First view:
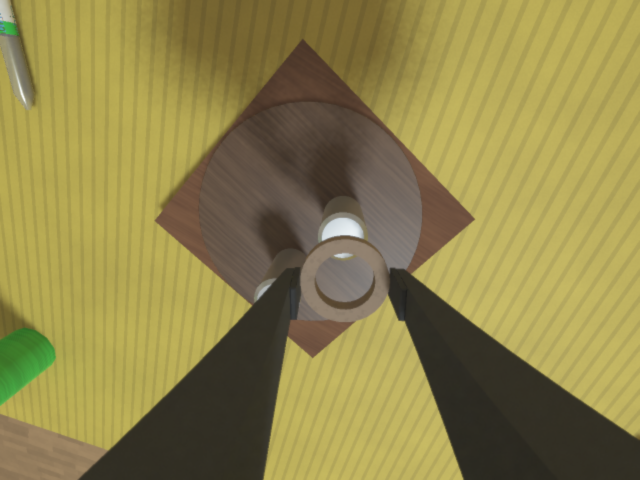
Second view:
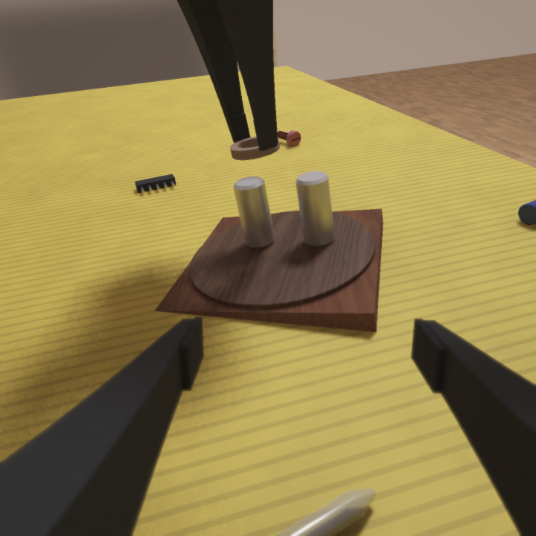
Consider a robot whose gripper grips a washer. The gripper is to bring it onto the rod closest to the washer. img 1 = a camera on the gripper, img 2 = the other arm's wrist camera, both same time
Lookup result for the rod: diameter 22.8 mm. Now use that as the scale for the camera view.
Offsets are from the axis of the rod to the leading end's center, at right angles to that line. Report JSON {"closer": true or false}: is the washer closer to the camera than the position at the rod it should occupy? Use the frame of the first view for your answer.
{"closer": false}
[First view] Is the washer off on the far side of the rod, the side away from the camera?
Yes
